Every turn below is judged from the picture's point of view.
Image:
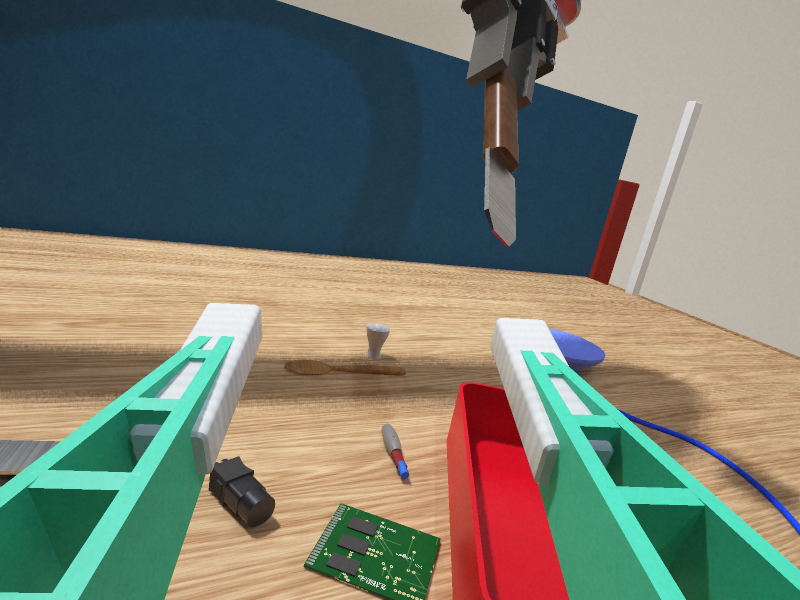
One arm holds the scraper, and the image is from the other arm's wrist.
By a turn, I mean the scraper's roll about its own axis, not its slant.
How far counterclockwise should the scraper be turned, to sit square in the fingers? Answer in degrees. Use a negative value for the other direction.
2
